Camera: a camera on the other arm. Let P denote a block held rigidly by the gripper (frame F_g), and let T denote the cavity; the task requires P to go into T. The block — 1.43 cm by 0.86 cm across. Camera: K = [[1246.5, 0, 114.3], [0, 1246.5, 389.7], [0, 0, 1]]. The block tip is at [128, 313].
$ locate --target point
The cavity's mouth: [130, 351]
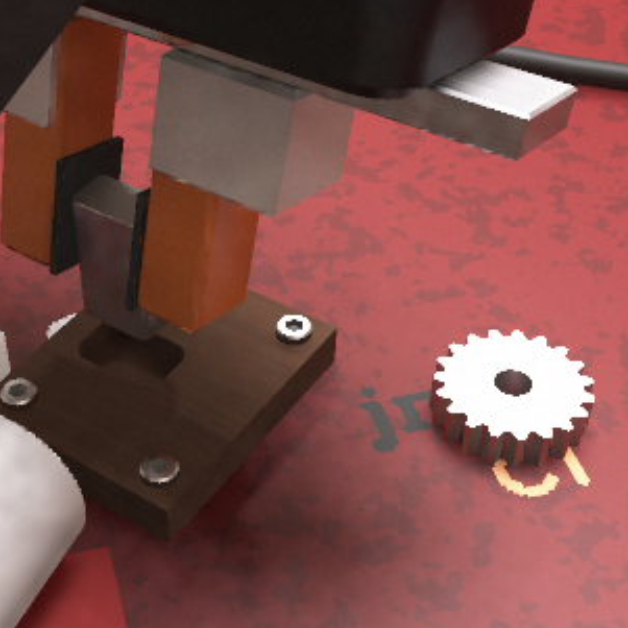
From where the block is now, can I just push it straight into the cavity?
Not yet. Shift the block 0.14 cm to the near side. Then slide it straight in.
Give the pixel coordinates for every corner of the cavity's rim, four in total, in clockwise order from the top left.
[70, 351], [112, 313], [191, 351], [150, 391]
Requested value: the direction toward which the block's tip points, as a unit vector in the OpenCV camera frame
[0.07, 0.70, 0.71]
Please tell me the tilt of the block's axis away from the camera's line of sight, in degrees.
48.2°
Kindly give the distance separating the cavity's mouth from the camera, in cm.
22.0 cm
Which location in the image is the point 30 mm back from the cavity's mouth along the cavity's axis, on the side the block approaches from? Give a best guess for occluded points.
[118, 215]
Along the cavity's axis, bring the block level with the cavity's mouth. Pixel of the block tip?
[131, 345]
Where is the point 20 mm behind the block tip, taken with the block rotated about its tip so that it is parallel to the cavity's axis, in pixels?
[120, 221]
